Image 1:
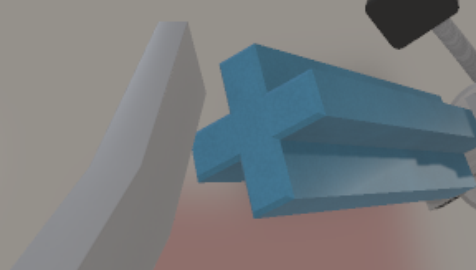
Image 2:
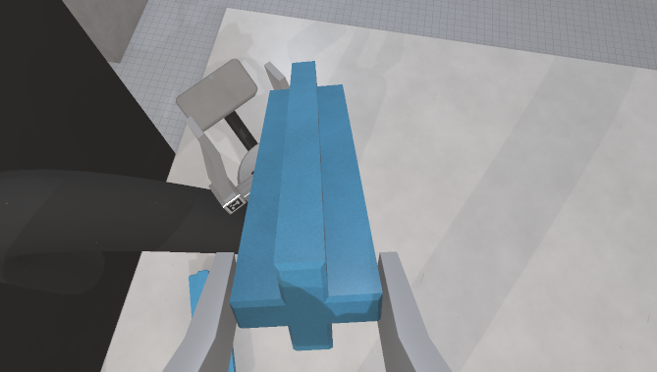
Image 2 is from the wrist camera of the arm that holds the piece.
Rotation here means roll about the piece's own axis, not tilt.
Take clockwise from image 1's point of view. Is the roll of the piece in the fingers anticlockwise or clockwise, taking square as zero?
clockwise
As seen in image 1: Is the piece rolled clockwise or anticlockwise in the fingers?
clockwise
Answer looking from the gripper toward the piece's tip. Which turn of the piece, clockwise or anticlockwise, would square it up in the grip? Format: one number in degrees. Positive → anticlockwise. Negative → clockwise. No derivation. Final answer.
-5
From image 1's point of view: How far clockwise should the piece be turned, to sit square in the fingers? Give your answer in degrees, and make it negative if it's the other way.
-5
